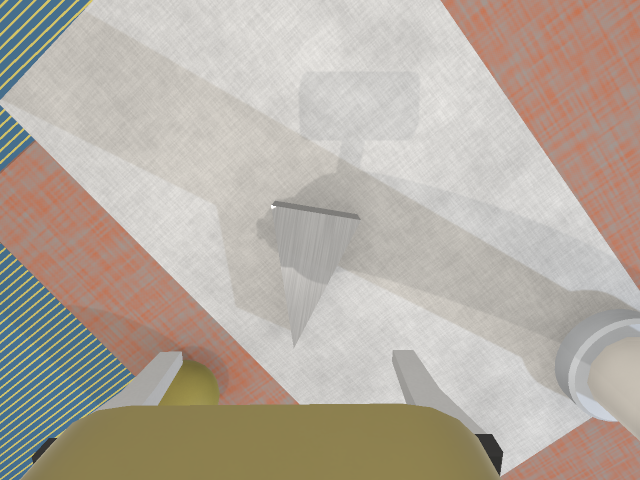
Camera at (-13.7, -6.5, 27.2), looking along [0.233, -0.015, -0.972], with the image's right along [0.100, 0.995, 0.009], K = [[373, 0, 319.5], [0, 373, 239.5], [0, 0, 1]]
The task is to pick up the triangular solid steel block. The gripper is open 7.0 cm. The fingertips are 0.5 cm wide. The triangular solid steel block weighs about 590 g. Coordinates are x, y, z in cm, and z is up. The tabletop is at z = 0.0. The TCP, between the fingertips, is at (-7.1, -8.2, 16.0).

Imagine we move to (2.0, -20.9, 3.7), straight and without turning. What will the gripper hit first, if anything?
The ball

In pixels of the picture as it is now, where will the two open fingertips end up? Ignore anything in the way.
(90, 395) and (188, 394)

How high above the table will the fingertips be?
3.7 cm
